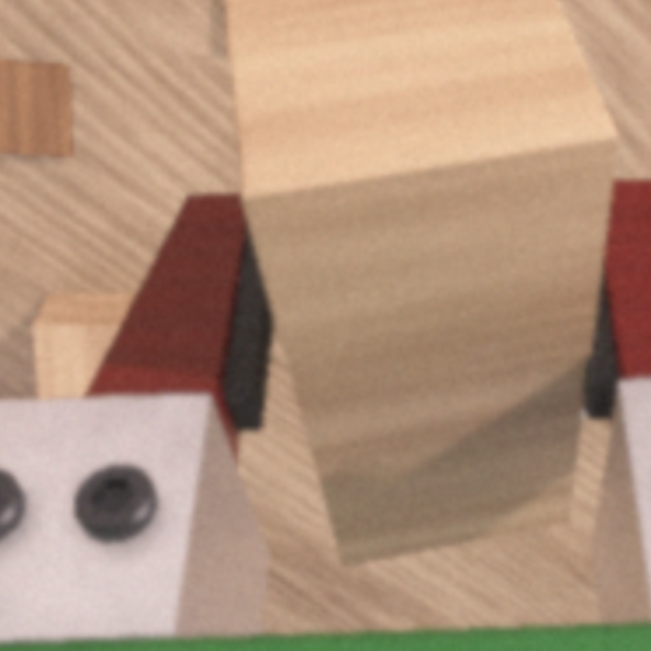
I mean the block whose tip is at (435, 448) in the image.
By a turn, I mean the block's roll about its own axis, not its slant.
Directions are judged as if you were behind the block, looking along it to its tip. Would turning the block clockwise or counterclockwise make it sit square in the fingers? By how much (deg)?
10° clockwise

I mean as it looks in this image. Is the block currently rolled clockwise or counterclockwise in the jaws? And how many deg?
10° counterclockwise
